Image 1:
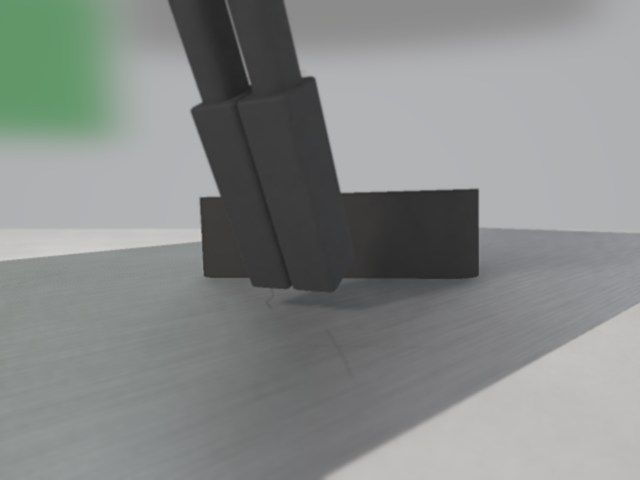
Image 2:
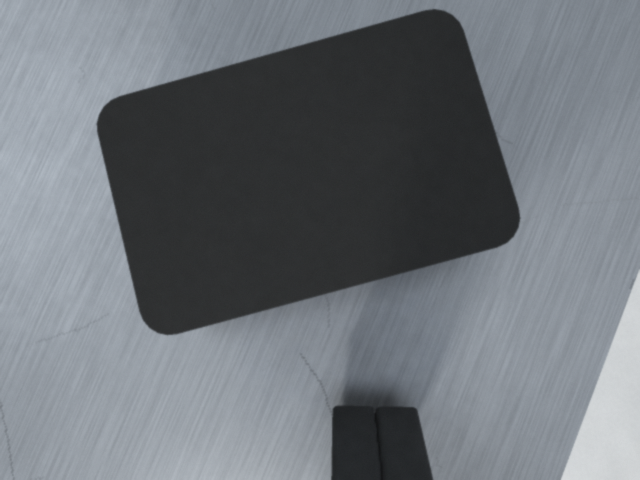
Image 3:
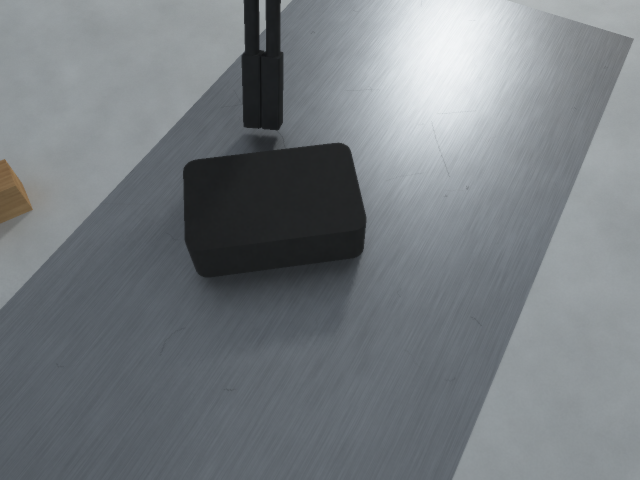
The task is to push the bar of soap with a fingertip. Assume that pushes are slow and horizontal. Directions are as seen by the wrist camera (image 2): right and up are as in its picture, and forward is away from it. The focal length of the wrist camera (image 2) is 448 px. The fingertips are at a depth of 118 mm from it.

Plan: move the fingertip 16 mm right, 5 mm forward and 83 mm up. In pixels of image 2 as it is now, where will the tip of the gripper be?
(429, 117)

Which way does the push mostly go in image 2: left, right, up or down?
up

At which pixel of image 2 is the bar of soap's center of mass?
(306, 181)

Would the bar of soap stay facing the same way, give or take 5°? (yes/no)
no
